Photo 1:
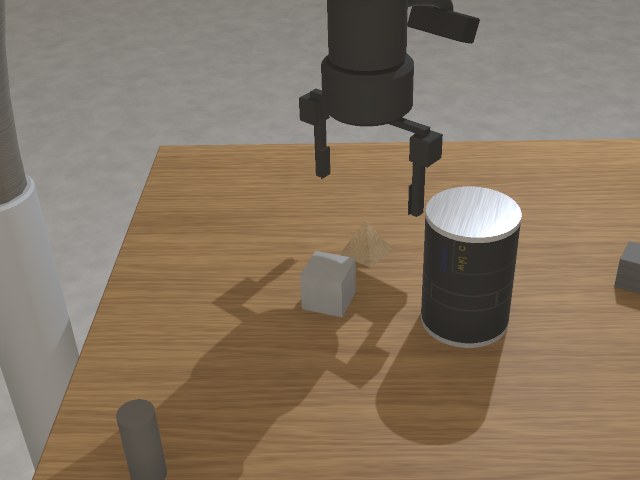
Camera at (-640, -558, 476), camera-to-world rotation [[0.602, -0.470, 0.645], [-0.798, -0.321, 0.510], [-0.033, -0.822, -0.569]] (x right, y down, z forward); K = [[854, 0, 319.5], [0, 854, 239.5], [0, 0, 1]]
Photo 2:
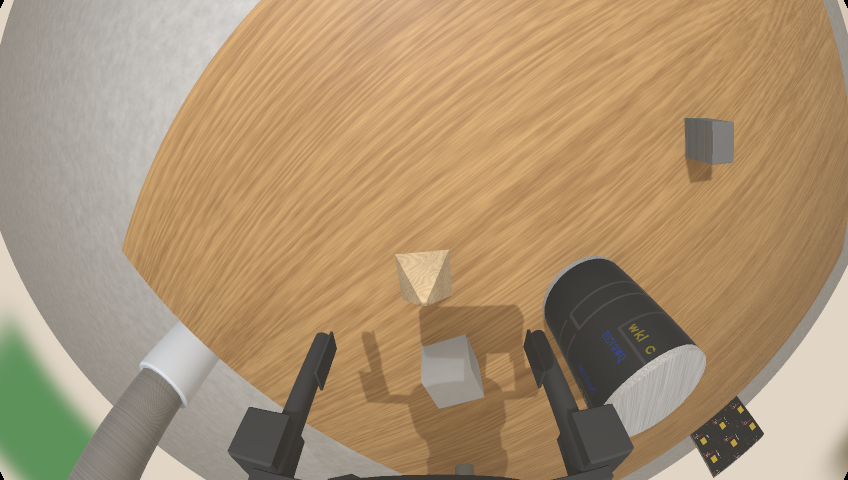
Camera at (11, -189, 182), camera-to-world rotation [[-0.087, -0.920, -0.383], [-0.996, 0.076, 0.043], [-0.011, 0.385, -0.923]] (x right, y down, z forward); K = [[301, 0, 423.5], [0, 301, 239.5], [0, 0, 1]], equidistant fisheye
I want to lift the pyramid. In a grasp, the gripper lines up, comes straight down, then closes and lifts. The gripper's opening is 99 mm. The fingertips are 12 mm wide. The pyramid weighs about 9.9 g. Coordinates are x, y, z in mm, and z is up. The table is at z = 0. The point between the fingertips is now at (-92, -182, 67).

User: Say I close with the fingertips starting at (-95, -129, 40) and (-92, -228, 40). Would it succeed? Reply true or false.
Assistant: false
